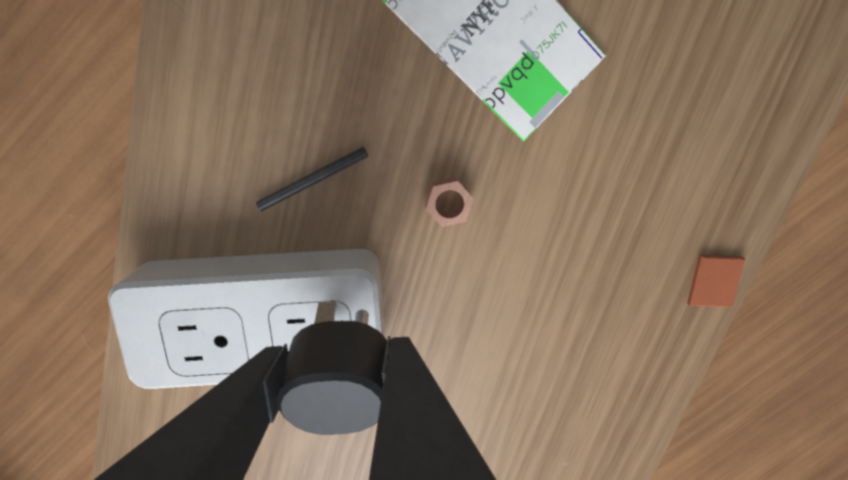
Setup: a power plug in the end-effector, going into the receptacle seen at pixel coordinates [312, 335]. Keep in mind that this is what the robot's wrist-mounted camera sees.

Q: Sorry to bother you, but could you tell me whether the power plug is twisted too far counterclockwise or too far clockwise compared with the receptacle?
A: Counterclockwise
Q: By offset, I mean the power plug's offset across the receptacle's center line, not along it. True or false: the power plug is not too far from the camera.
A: True
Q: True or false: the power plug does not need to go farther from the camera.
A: False
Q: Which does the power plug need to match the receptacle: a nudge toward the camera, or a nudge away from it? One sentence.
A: It needs a nudge away from the camera.
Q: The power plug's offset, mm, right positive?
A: 9.7 mm
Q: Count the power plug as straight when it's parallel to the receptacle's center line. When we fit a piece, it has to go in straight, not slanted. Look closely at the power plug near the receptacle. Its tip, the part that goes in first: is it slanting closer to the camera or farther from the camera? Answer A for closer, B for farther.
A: A
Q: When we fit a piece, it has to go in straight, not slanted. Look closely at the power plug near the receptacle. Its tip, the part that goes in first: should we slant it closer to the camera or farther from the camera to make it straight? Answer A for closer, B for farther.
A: B
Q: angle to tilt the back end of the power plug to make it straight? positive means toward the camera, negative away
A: +16.2°
